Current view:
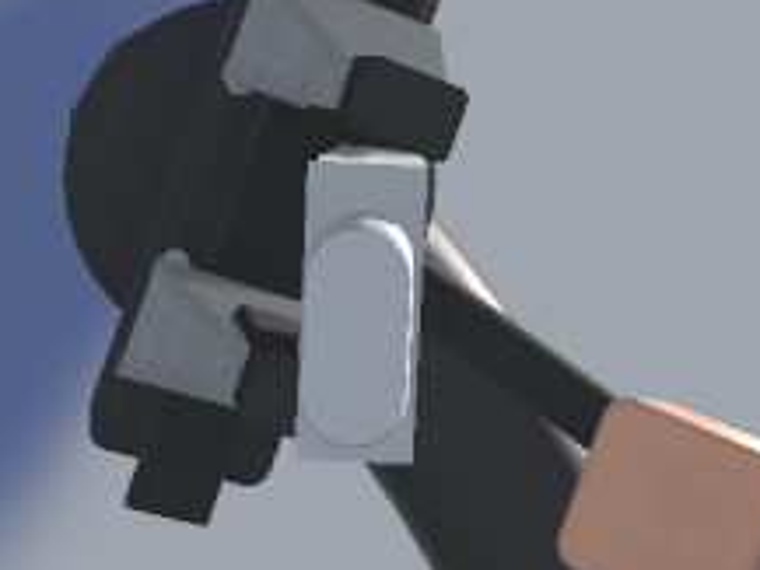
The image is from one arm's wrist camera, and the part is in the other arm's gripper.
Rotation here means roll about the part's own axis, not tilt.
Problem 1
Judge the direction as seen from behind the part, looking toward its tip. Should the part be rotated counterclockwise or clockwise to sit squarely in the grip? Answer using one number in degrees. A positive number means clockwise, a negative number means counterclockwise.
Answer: -17
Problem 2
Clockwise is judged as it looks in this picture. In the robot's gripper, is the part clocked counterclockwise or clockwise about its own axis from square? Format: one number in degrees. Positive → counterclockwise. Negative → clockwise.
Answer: 17
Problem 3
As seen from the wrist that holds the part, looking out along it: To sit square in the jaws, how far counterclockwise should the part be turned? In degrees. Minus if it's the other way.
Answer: 17
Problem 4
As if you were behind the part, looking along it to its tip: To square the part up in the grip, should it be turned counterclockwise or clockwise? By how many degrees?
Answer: Counterclockwise, 17 degrees
